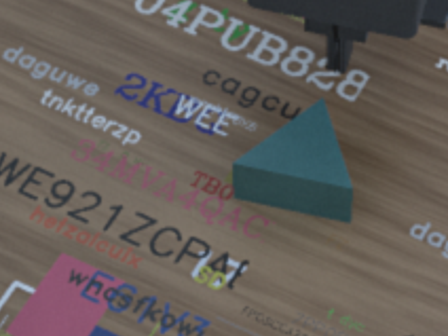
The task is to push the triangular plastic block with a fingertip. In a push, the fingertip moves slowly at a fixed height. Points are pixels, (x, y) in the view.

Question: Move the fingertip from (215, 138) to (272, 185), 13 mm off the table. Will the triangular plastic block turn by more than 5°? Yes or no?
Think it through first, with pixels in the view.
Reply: In the view, it goes mostly right.
The center of mass is at (302, 167).
The push's line passes below the center of mass.
Pushing right, below the center of mass, turns it counterclockwise.
Answer: Yes
